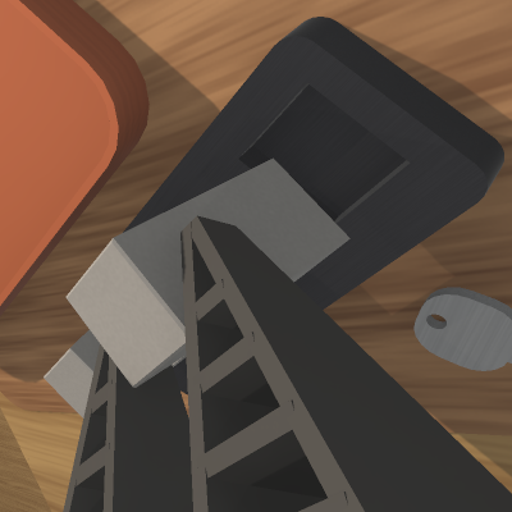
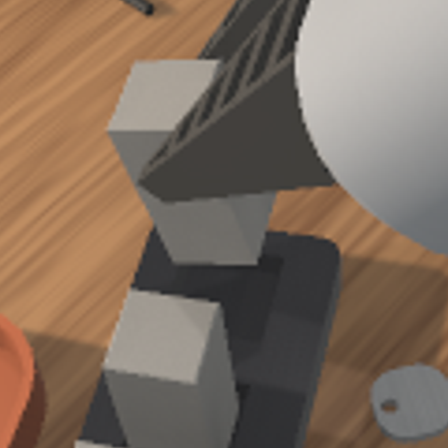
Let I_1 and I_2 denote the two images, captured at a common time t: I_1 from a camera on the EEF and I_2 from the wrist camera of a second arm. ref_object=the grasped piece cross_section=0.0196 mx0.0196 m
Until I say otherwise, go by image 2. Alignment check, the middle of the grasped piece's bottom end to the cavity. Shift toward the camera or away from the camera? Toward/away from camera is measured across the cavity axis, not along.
away
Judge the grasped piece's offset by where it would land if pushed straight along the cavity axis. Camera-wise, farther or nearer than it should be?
Nearer
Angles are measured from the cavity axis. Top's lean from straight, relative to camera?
4° away from the camera.
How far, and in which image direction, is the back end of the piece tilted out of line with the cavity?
11° to the left
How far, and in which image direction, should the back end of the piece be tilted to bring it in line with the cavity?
11° to the right
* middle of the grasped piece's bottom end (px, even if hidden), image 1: (279, 226)
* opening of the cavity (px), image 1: (317, 160)
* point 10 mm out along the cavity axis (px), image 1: (297, 181)
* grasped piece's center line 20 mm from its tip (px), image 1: (214, 263)
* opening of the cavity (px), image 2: (222, 291)
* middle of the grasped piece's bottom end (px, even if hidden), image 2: (225, 230)
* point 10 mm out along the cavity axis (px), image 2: (218, 267)
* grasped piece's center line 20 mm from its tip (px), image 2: (199, 171)
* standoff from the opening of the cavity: 25 mm
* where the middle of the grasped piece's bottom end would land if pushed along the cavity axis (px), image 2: (235, 292)
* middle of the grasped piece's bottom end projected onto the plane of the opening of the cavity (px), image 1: (329, 170)
